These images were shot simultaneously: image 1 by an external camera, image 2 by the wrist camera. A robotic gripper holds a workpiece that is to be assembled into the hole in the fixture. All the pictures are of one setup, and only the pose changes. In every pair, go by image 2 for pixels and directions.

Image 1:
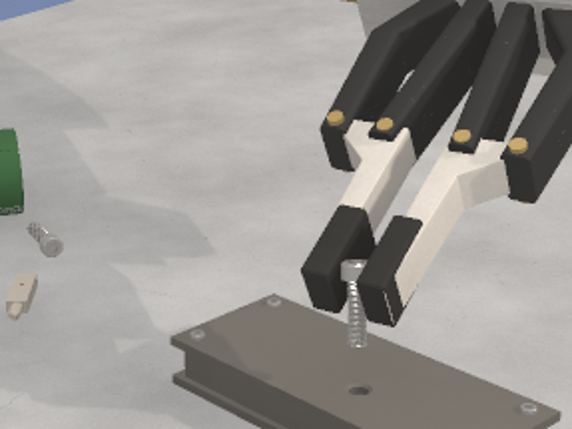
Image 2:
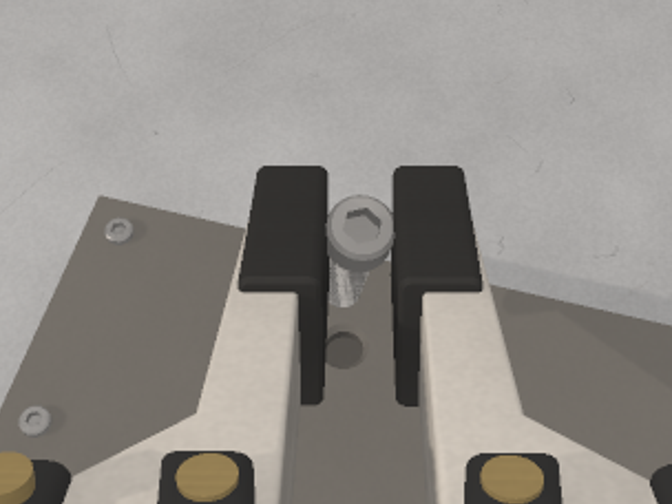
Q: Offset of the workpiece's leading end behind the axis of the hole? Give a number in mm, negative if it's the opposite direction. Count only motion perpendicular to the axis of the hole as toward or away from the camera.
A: 1.4
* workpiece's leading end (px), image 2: (341, 290)
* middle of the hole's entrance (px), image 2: (343, 346)
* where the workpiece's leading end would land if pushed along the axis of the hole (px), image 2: (343, 336)
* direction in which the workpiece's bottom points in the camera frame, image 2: [-0.10, 0.35, 0.93]

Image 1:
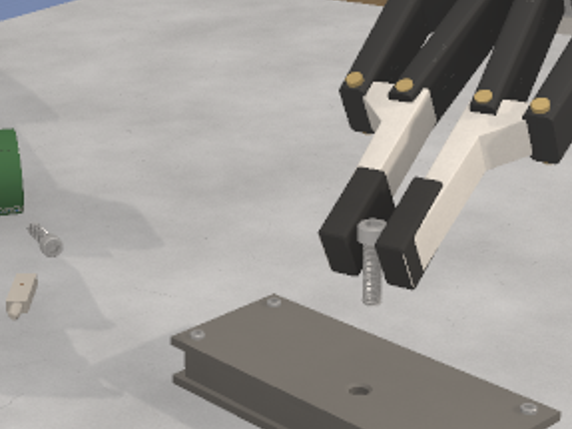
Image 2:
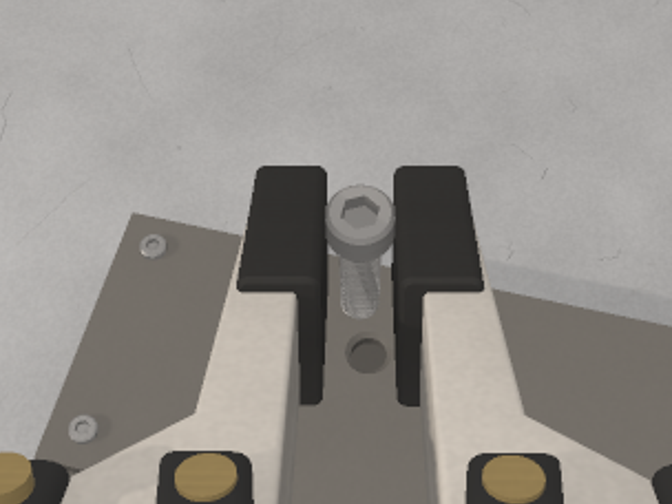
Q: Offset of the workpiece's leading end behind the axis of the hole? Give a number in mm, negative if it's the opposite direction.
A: -3.8
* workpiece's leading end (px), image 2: (360, 302)
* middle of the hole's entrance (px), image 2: (368, 352)
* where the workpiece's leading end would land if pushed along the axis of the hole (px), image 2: (359, 376)
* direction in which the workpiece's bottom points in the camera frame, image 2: [0.01, 0.48, 0.87]

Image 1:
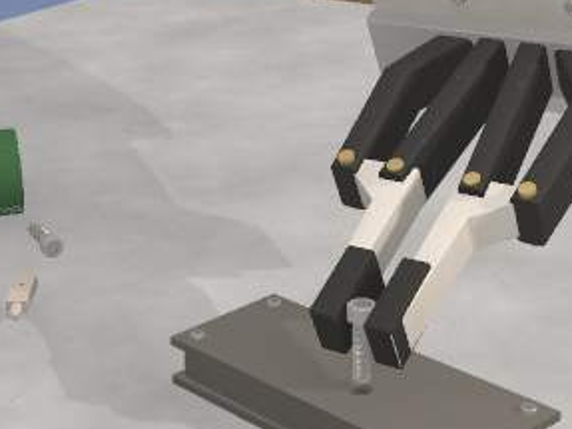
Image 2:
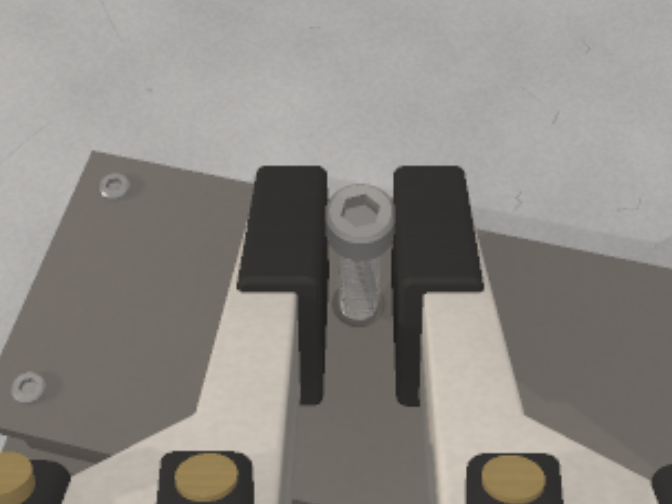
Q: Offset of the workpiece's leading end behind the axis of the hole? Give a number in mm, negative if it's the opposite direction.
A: -1.3
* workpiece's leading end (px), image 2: (358, 303)
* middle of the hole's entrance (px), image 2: (358, 303)
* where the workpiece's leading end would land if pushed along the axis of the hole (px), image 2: (358, 312)
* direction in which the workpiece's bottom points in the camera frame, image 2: [0.00, 0.50, 0.87]

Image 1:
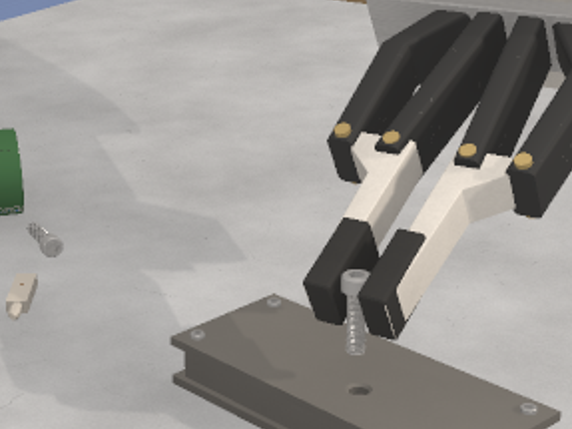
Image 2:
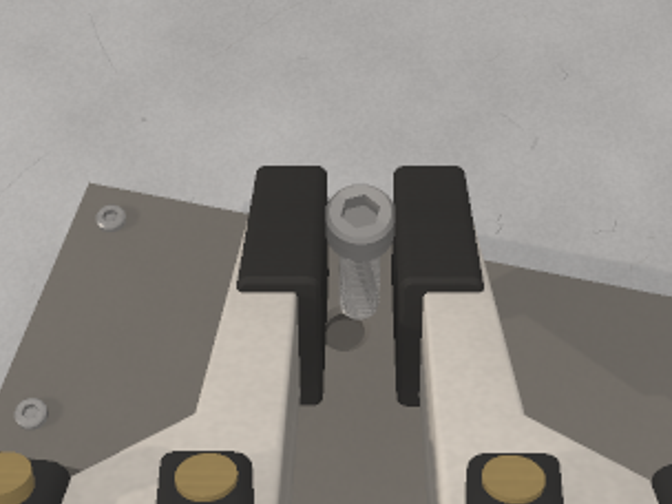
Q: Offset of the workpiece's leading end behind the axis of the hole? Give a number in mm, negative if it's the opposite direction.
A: -1.5
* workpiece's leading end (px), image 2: (359, 303)
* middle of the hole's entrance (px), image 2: (344, 328)
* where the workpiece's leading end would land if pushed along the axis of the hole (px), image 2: (359, 337)
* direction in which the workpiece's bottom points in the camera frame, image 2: [0.01, 0.49, 0.87]

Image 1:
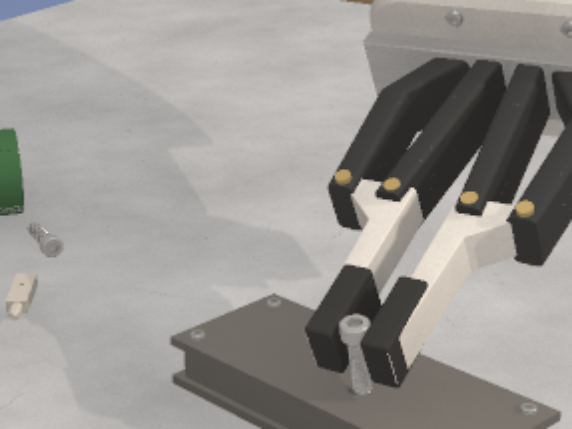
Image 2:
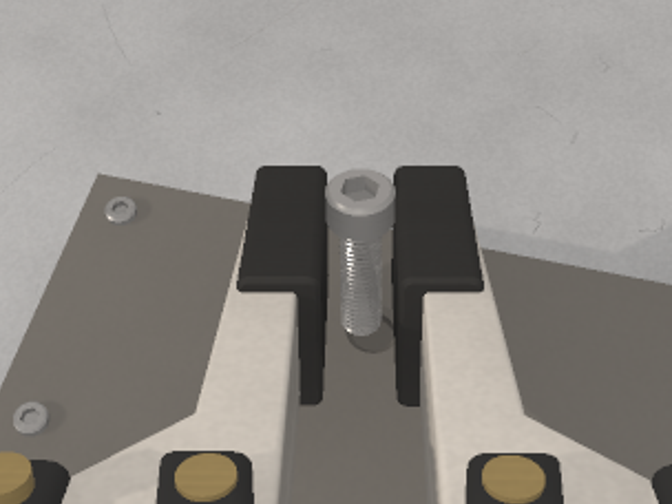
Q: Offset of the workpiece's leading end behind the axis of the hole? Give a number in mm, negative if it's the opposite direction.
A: 0.6
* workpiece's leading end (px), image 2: (361, 321)
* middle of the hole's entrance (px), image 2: (373, 328)
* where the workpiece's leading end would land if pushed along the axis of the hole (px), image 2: (361, 324)
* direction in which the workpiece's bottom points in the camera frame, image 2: [0.02, 0.71, 0.71]

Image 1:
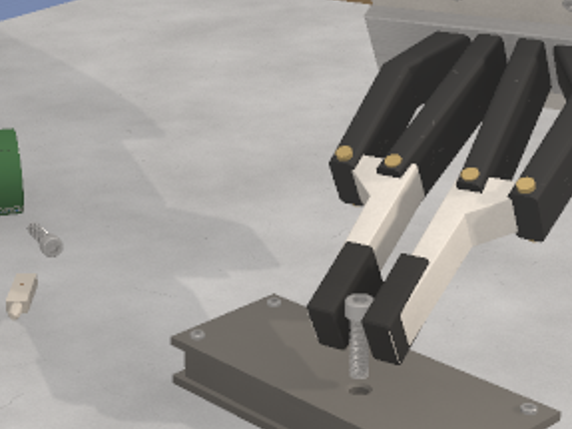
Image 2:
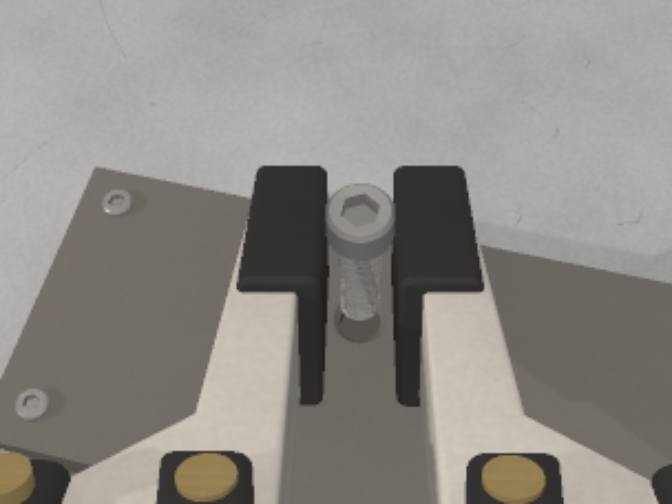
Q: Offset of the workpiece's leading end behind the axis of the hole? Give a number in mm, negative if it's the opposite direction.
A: 0.0
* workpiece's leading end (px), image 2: (360, 304)
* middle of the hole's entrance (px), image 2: (360, 319)
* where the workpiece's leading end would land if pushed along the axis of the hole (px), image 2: (360, 319)
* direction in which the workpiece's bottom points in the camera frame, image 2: [0.01, 0.51, 0.86]
